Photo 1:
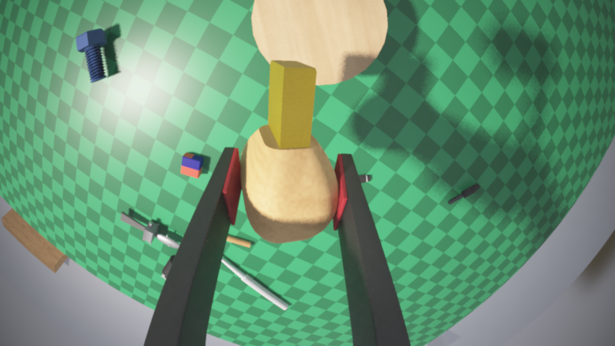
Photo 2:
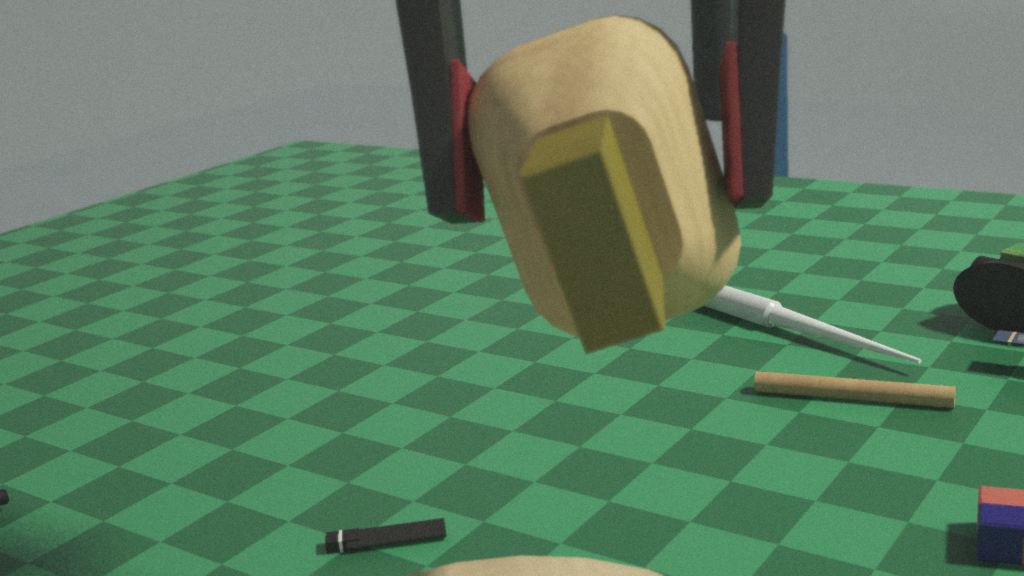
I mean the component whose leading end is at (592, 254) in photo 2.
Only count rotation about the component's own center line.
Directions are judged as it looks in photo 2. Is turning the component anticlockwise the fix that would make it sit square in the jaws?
no
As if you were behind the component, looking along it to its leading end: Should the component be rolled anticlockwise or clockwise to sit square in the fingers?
anticlockwise
